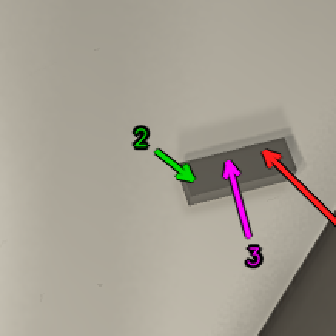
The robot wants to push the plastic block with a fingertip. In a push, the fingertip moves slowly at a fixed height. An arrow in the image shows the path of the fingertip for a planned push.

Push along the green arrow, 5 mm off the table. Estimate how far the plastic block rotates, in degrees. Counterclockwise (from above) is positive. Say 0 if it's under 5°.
19
